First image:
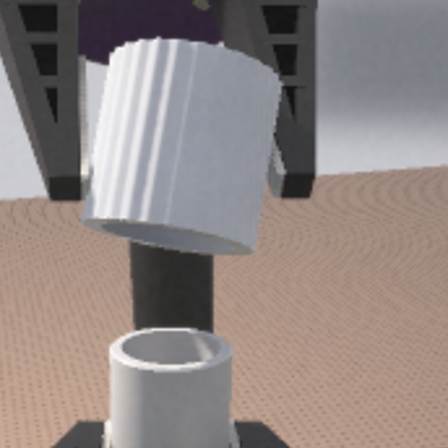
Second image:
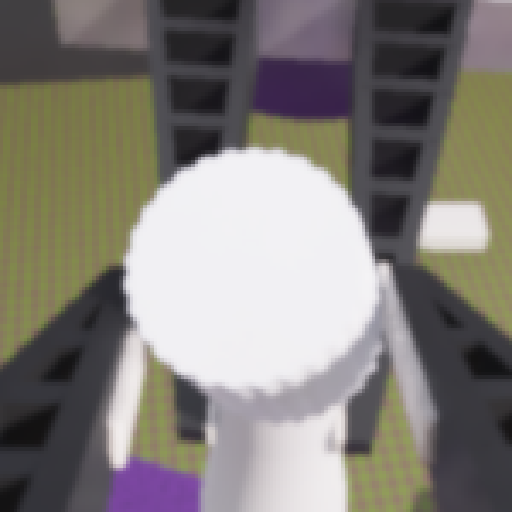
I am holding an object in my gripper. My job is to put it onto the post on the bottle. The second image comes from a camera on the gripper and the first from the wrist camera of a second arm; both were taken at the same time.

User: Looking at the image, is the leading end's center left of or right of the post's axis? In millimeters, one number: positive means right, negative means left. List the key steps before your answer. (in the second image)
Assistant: Leading end at x=283, y=320, post at x=279, y=347
Gap along the axis ≈ 15.1 mm
Pushed straight on, it lands at x=280, y=380
Its miss has a component of 2.8 px right
Scale that way ≈ 7.11 px/mm
Offset = 2.8 / 7.11 = 0.4 mm
Answer: 0.4
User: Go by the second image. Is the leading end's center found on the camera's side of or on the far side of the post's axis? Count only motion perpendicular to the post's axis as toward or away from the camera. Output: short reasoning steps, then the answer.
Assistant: The second image: leading end at x=283, y=320, post at x=279, y=347
The first image: leading end at x=167, y=238, post at x=171, y=346
Let g be the gap along the axis, d the offset away from the second image's camera, and s the offset to the right in the second image
s ≈ 0.4 mm
In the second image it looks 3.4 mm out along the axis: 0.52 g + 0.86 d = 3.4
In the first image it looks 16.0 mm out along the axis: 0.94 g - 0.34 d - 0.02 s = 16.0
Solving: g = 15.1 mm, d = -5.2 mm
Answer: camera's side
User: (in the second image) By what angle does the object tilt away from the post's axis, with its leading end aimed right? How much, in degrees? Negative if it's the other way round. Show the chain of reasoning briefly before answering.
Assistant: Leading end at x=283, y=320
20 mm back along its center line: x=252, y=275
If it were straight, that would be at x=287, y=223
The difference has a component of 32.2 px left
At about 8.94 px/mm, that's 32.2 / 8.94 = 3.6 mm
Its tail end leans asin(3.6 / 20) = 10° that way, so its leading end points right
Answer: 10
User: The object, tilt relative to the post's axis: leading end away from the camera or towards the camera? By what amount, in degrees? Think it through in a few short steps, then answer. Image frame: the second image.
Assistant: Leading end at x=283, y=320
20 mm back along its center line: x=252, y=275
If it were straight, that would be at x=287, y=223
The difference has a component of 46.2 px towards the camera
At about 7.25 px/mm, that's 46.2 / 7.25 = 6.4 mm
Its tail end leans asin(6.4 / 20) = 19° that way, so its leading end points away from the camera
Answer: 19° away
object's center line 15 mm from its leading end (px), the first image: x=184, y=139
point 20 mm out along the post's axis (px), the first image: x=171, y=211
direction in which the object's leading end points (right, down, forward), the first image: [-0.17, 0.98, -0.04]
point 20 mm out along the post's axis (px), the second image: x=282, y=264
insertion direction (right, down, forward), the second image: [-0.02, 0.71, 0.71]
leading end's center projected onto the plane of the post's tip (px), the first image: x=166, y=334
